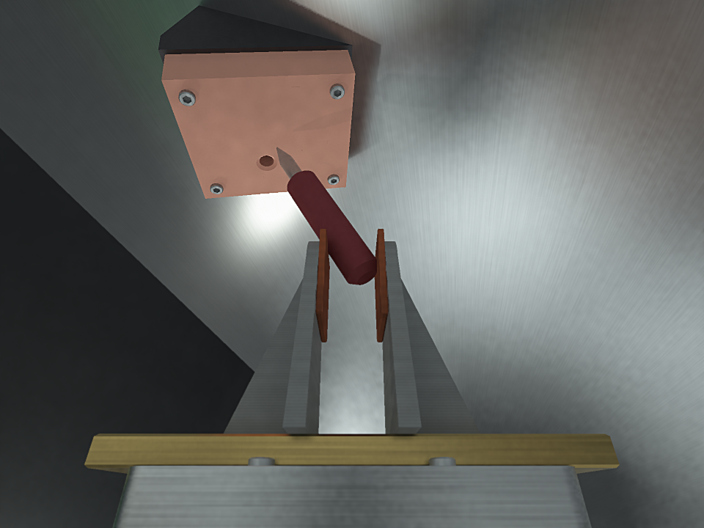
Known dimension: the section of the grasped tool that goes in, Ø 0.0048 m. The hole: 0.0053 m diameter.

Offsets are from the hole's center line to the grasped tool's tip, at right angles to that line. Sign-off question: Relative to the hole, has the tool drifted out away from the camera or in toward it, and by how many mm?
In toward the camera, 11.6 mm

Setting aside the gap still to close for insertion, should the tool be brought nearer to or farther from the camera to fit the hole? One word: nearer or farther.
farther

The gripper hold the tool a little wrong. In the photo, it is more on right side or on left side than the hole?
Right side

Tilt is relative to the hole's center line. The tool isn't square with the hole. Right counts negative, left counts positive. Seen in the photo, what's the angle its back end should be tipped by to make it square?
20°
